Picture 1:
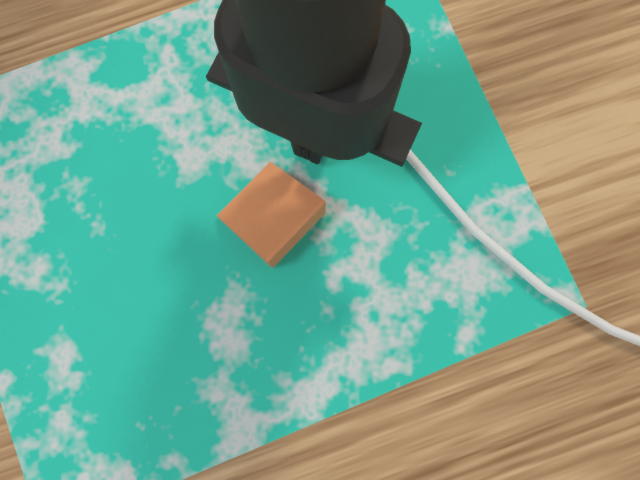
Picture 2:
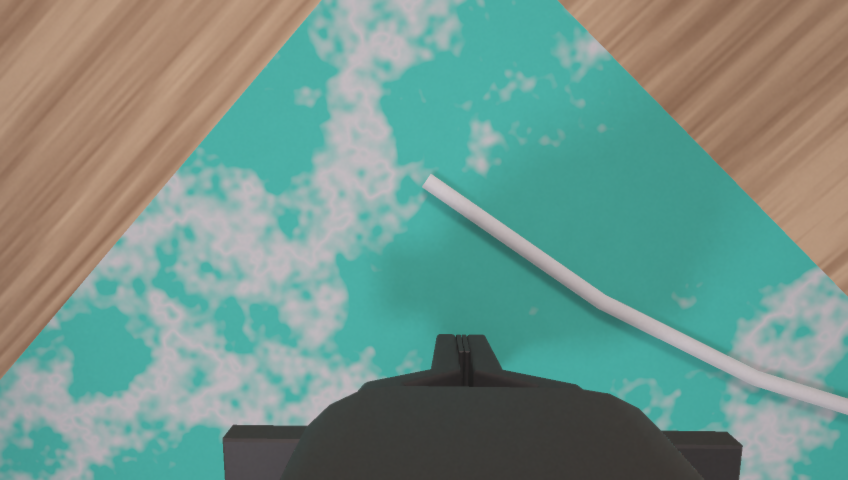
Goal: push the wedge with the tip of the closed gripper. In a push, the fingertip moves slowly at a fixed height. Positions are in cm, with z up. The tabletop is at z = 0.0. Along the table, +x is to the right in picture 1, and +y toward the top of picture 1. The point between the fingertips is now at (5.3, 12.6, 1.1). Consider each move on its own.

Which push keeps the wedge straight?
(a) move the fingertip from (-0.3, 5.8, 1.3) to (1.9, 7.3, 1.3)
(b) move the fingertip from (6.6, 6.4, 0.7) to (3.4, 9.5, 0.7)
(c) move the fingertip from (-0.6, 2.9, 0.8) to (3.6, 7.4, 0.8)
(a)

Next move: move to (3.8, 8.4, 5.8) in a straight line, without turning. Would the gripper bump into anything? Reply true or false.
false

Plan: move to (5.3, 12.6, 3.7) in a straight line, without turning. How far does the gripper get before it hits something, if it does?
All the way
